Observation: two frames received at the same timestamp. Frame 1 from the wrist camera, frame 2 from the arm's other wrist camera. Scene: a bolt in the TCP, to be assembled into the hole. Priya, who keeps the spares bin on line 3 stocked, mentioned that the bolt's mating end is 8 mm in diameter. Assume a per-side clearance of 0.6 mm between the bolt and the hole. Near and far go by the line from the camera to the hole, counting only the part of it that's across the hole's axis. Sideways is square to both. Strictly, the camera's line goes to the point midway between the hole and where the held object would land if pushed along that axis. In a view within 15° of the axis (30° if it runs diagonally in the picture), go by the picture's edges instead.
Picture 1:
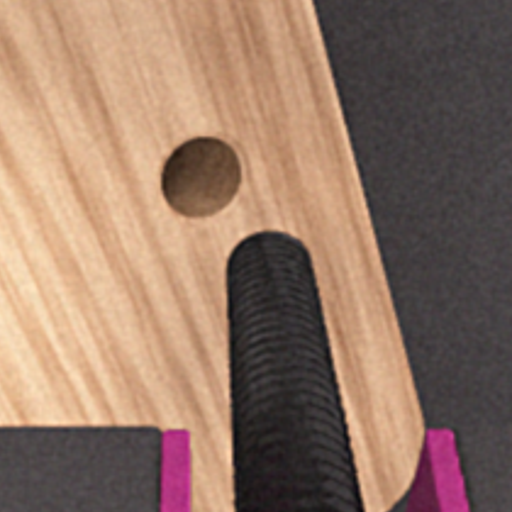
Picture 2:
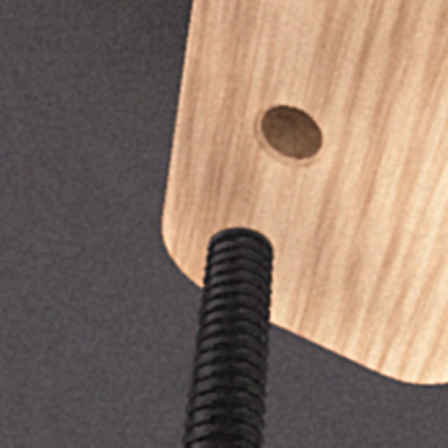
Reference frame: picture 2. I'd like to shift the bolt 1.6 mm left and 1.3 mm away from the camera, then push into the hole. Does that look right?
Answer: Not yet. Swing the bolt's rear end 20° left, pivoting on its tip. Then make that move, and slide it straight in.
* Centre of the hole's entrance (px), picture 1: [204, 180]
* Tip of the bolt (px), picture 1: [268, 268]
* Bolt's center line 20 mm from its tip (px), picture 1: [284, 392]
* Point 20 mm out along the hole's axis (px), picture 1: [277, 245]
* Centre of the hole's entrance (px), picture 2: [289, 136]
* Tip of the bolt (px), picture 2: [240, 246]
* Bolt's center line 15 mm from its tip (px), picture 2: [229, 369]
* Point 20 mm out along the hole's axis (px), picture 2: [230, 237]
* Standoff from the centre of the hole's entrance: 21.4 mm
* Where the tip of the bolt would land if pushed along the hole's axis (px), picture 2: [302, 136]
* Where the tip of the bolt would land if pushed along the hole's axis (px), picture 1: [191, 195]
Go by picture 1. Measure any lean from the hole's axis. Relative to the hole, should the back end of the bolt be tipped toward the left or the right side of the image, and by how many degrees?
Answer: Toward the right side, 19 degrees
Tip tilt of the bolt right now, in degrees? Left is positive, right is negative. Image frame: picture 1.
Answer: -19°
